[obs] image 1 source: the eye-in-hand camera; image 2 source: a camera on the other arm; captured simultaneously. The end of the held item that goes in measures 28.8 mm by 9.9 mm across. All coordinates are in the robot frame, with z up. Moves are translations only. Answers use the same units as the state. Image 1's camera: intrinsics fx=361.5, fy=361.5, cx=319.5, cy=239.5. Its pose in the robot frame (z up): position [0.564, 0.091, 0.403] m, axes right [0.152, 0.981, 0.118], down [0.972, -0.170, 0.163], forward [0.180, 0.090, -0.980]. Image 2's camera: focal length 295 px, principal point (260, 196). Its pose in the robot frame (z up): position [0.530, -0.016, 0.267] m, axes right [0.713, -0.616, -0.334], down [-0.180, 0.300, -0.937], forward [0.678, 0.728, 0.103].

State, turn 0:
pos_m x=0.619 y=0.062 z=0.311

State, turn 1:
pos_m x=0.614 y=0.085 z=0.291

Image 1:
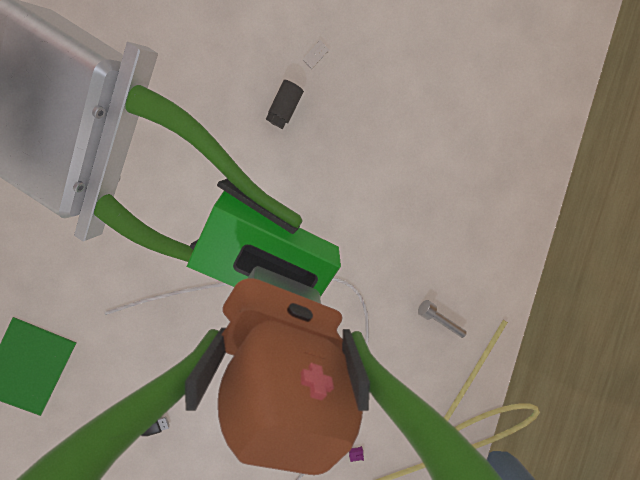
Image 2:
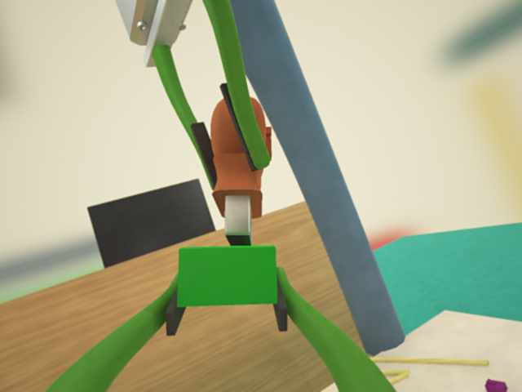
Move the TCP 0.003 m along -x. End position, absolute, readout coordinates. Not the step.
x=0.611 y=0.085 z=0.291
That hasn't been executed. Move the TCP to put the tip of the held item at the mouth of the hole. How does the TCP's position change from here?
x=-0.006 y=-0.002 z=-0.001
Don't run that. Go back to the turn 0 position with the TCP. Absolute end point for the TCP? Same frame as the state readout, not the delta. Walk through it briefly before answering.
Now at x=0.614 y=0.085 z=0.291
Move by x=0.005 y=-0.023 z=0.020
x: 0.614 + 0.005 = 0.619
y: 0.085 - 0.023 = 0.062
z: 0.291 + 0.020 = 0.311
Final answer: x=0.619 y=0.062 z=0.311
